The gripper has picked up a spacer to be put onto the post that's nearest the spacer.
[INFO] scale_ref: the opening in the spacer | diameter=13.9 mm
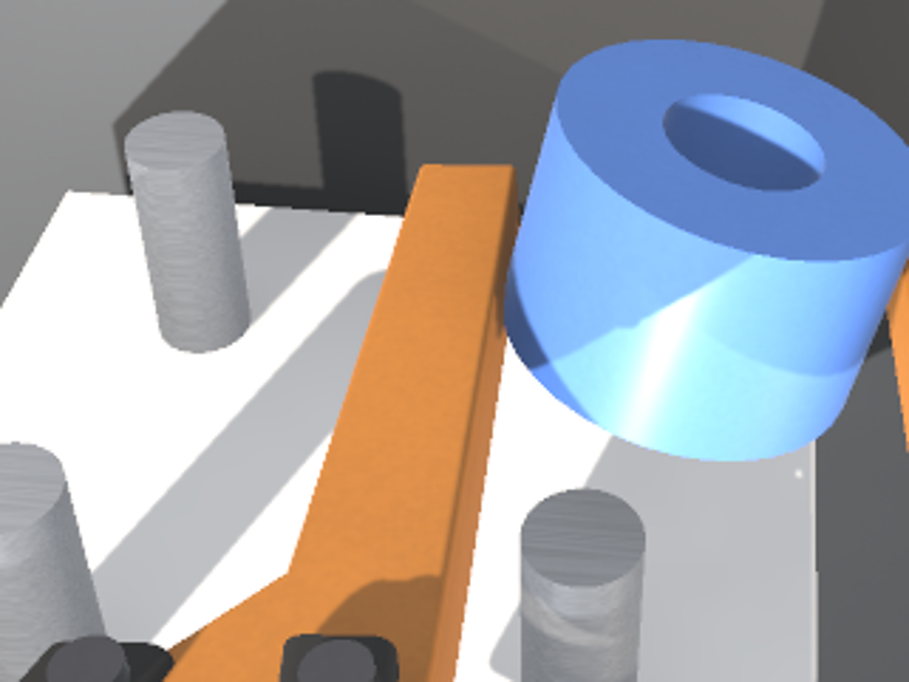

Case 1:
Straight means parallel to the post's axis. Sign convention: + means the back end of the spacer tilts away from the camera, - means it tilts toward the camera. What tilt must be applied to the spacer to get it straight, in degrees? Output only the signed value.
-5
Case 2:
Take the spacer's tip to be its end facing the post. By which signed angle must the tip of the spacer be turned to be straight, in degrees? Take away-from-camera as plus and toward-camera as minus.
+5°
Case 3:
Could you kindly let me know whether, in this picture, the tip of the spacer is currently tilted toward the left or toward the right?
The tip is tilted toward the left.
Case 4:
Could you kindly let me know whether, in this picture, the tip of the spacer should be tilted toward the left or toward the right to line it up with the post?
The tip should be tilted toward the right.
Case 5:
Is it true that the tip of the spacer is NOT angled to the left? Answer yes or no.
no
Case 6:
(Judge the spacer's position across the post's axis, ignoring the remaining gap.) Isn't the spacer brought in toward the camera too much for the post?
No
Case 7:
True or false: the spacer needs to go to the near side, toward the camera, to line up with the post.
True
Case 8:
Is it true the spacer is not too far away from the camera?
No
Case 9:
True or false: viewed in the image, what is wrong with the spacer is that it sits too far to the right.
True
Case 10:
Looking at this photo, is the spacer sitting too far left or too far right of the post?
It's sitting too far right.
